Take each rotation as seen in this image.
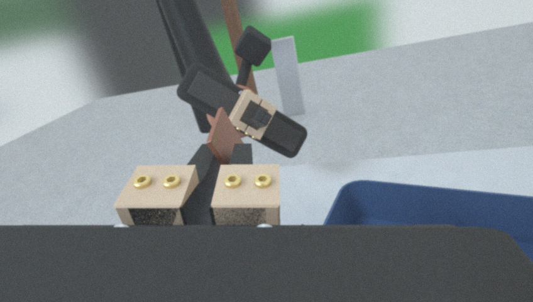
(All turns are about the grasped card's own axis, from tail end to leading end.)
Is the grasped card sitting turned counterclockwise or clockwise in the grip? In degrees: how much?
Counterclockwise, 24°
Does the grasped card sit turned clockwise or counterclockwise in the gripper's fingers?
Counterclockwise
